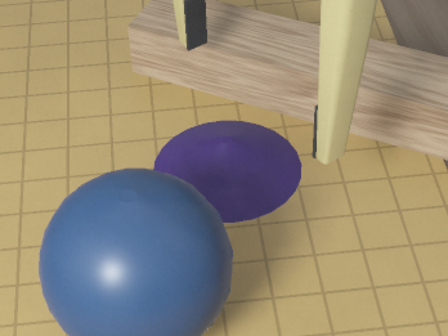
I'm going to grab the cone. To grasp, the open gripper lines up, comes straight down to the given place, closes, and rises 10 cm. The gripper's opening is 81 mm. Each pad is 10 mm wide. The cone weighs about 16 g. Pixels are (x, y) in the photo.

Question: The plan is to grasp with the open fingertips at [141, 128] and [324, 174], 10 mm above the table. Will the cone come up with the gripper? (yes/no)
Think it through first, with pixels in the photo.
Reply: Way in: clear.
The fingers overlap it by 7 mm from their tips.
They meet a corner or a slope.
That's too steep for friction to hold.
Answer: no
